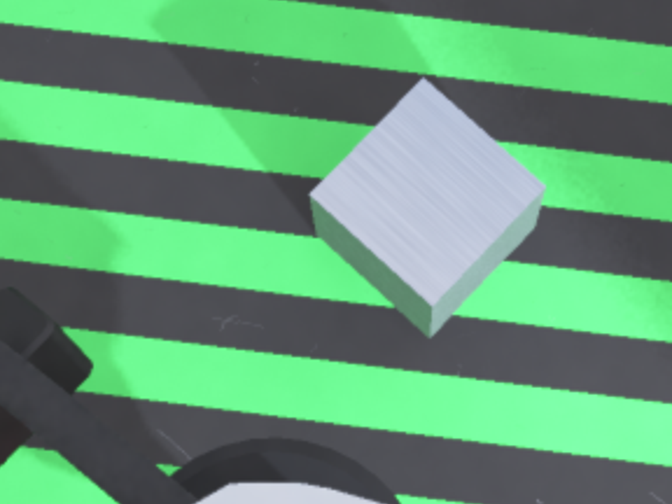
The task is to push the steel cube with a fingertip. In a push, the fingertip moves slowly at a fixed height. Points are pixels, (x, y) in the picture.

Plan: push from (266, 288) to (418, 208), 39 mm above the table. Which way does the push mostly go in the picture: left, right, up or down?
right

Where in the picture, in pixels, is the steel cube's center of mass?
(426, 211)

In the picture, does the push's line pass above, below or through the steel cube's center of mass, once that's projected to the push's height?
Through it

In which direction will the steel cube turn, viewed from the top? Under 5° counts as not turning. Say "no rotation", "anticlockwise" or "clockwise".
no rotation
